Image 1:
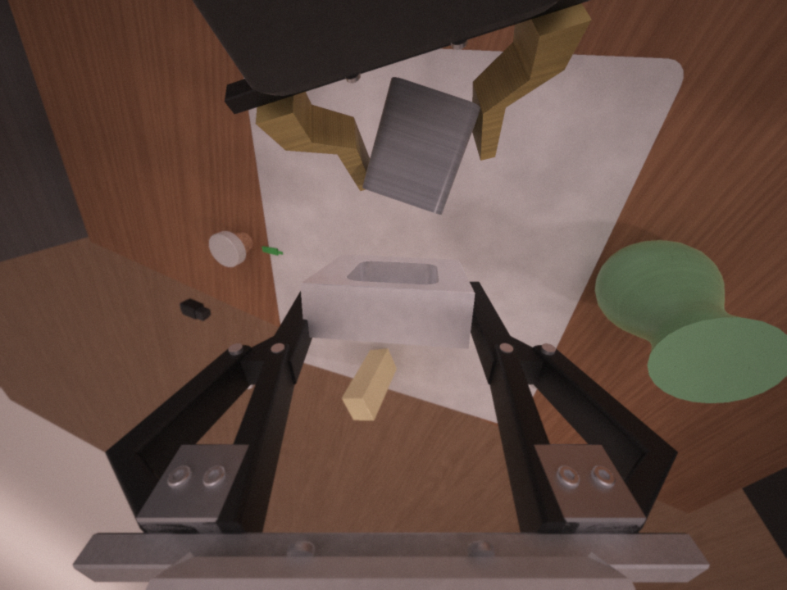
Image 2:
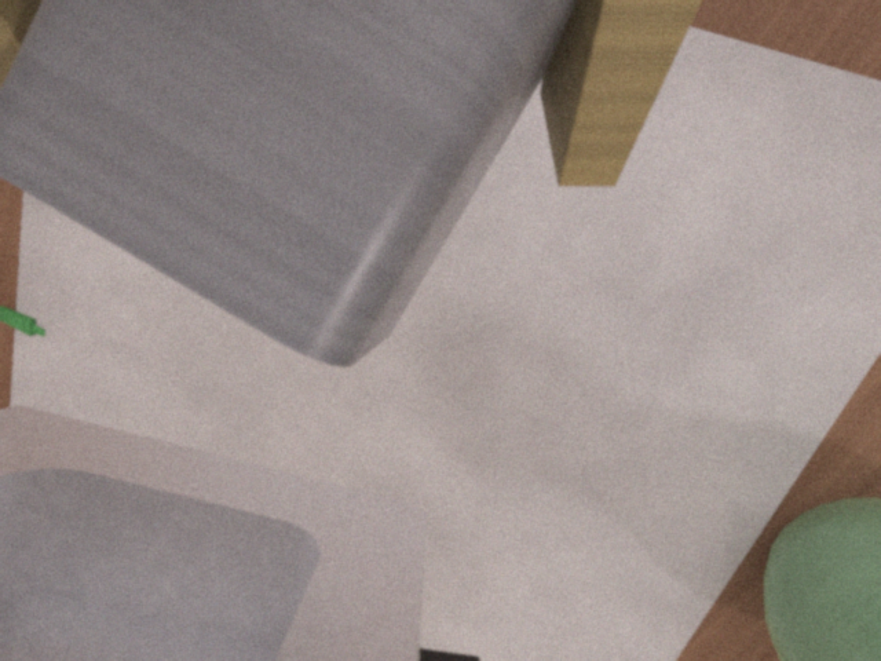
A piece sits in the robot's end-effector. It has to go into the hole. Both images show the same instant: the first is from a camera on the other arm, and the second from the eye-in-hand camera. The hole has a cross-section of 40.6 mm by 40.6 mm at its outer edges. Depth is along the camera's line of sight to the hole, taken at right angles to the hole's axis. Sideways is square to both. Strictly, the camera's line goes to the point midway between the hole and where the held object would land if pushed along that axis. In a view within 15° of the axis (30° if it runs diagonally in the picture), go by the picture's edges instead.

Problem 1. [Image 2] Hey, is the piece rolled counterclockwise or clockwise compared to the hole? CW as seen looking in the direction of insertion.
Clockwise
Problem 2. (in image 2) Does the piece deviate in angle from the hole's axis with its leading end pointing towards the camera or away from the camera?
Away
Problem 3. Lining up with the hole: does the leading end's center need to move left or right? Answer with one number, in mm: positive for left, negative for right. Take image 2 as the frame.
8.6
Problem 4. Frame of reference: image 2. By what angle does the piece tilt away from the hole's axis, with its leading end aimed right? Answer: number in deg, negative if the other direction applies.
-14
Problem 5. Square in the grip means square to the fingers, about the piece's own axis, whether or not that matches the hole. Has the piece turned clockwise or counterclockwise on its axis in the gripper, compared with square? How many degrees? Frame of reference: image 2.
2° clockwise
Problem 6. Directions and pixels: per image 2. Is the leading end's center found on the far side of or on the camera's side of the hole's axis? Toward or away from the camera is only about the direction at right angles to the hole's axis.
Far side
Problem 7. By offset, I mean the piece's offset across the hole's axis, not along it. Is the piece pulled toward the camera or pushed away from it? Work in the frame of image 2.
pushed
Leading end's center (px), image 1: [404, 200]
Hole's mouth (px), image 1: [395, 271]
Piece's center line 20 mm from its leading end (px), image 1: [418, 157]
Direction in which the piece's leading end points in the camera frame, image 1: [-0.30, 0.89, 0.35]
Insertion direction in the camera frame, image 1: [-0.03, 0.95, 0.32]
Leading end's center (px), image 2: [238, 265]
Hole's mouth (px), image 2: [76, 586]
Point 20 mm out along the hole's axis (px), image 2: [117, 384]
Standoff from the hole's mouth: 32.3 mm
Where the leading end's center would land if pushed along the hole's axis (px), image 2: [182, 518]
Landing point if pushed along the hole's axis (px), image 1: [402, 264]
